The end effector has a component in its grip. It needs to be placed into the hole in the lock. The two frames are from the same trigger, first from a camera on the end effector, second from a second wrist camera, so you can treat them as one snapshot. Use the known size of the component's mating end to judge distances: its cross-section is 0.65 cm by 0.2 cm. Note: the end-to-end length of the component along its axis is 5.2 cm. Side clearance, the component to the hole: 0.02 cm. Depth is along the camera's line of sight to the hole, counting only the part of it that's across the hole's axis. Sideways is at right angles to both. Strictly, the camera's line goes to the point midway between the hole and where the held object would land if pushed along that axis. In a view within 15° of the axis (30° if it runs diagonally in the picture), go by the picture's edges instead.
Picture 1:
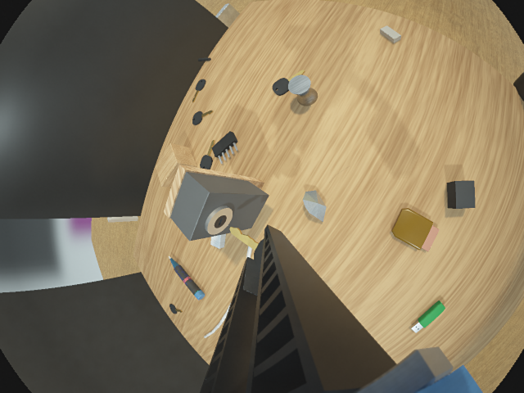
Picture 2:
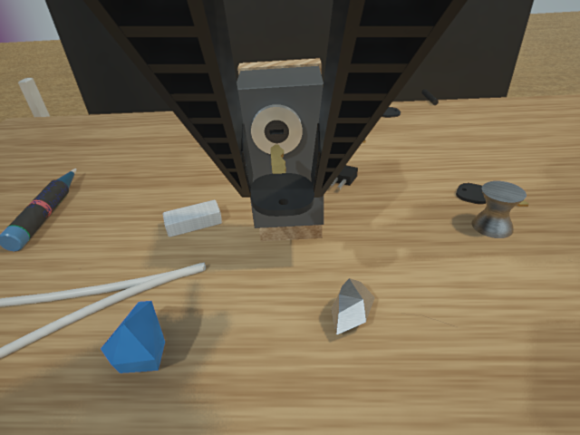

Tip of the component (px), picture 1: [230, 227]
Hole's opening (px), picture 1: [220, 221]
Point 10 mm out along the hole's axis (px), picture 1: [228, 229]
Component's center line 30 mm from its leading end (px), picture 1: [261, 249]
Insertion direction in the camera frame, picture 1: [-0.74, -0.52, 0.44]
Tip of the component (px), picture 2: [276, 146]
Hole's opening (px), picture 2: [276, 131]
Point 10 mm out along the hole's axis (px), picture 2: [276, 140]
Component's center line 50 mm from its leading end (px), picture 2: [284, 210]
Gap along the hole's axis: 8.4 mm
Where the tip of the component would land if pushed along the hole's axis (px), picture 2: [277, 139]
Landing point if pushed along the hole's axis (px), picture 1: [223, 221]
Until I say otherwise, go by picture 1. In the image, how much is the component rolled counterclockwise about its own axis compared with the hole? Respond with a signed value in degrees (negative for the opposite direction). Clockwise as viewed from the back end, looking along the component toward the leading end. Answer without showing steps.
-3.3
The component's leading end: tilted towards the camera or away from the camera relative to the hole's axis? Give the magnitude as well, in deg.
Towards, 1.0 degrees
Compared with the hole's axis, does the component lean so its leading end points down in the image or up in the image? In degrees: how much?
Down, 5.2 degrees
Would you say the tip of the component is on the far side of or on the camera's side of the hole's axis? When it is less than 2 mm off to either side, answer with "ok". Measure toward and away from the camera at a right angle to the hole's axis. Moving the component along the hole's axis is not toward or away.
Far side
